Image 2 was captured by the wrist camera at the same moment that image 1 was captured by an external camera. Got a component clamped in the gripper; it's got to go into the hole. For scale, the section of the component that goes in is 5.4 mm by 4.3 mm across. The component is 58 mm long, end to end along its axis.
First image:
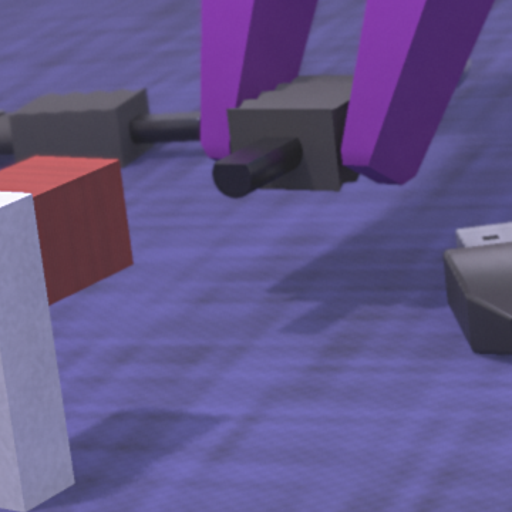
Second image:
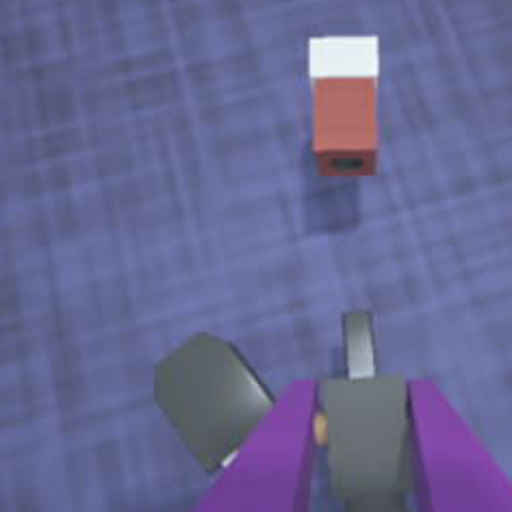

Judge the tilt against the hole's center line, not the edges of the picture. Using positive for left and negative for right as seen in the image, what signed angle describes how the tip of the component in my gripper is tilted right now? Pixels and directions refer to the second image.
4°
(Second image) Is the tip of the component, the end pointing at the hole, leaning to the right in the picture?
No
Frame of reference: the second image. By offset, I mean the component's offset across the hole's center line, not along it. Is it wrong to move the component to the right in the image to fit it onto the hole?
Yes
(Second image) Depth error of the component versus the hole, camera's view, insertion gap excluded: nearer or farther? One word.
farther
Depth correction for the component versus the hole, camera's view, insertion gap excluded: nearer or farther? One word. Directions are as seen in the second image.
nearer
